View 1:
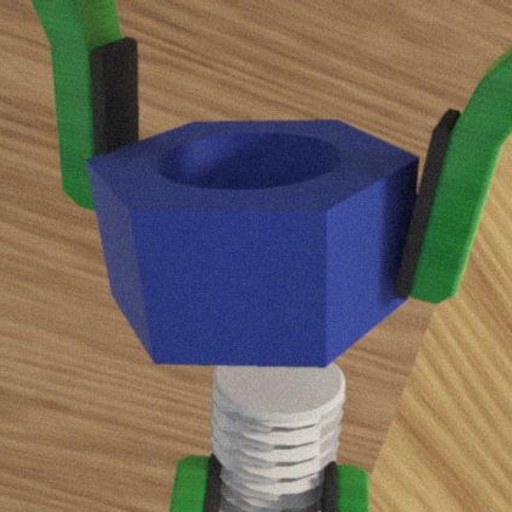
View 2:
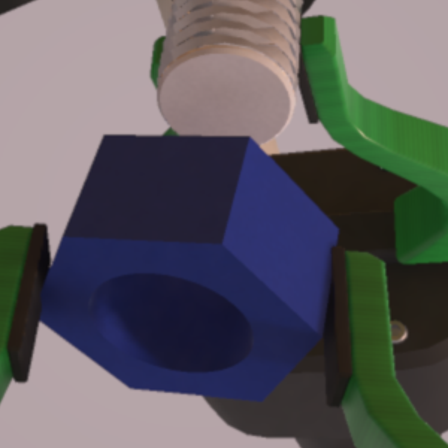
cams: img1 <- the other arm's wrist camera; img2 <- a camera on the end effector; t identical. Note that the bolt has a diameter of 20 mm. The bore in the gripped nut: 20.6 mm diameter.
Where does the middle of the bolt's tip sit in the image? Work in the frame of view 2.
(224, 104)

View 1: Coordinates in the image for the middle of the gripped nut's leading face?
(257, 299)

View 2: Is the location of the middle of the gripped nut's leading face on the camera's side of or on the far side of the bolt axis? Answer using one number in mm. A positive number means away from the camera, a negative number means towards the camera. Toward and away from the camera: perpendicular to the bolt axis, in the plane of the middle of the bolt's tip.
+7.2

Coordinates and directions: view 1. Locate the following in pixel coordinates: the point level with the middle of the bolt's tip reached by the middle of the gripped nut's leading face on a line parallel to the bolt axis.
(252, 399)

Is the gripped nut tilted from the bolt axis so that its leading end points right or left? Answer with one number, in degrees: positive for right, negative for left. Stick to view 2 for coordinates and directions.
+6

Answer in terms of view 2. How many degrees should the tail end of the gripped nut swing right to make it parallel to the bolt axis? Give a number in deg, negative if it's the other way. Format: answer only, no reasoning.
+6

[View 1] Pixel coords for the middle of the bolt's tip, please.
(279, 375)

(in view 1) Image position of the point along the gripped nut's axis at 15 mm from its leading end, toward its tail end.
(250, 176)

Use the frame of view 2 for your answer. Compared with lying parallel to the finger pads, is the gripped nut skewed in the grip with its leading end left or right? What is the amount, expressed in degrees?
right, 9°

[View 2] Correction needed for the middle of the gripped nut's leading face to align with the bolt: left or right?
right

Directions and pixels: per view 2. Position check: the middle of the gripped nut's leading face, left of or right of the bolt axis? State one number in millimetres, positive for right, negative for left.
-1.3

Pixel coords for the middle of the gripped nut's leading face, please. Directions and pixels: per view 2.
(199, 221)

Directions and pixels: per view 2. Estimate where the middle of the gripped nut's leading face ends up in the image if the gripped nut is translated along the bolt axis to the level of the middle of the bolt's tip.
(210, 139)

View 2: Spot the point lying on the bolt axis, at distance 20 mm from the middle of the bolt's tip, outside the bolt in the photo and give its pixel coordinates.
(210, 214)

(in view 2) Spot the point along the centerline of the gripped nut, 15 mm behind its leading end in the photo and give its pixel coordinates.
(174, 312)

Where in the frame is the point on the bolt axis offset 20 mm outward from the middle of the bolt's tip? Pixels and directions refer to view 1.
(289, 245)

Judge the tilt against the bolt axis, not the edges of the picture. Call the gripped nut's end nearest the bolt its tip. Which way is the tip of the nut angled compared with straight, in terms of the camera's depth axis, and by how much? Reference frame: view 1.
Toward the camera, 2°

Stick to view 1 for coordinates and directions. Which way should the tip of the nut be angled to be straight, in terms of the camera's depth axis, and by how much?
Away from the camera, 2°

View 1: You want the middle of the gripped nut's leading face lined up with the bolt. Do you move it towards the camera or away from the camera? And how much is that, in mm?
away, 6.3 mm
